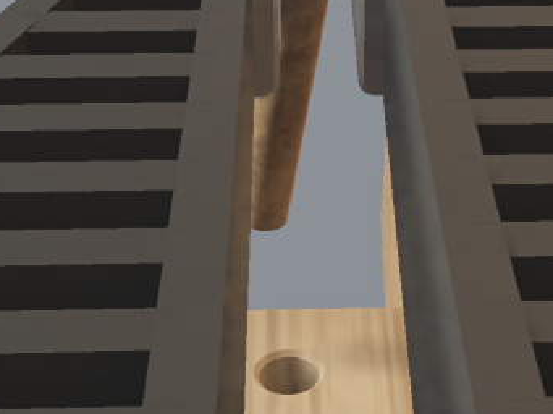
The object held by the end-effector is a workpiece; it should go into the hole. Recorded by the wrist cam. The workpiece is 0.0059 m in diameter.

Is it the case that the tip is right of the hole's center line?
no

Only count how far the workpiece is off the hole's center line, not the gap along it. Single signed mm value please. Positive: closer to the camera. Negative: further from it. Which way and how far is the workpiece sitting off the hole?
-2

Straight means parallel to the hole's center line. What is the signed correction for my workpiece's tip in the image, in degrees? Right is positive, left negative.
9°

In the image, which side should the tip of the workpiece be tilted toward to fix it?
Right

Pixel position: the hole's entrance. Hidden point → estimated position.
(288, 371)

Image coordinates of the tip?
(262, 216)

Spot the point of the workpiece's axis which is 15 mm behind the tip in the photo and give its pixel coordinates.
(281, 109)

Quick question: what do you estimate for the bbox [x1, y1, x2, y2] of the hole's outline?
[259, 352, 318, 390]

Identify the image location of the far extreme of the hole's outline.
(288, 352)

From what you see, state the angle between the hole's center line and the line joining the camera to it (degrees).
52

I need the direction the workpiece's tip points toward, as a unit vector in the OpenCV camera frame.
[-0.17, 0.88, 0.45]

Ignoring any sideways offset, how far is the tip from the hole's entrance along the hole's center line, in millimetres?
20 mm

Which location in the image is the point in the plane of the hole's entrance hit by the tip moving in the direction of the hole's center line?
(264, 362)

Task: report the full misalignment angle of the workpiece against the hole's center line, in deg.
11
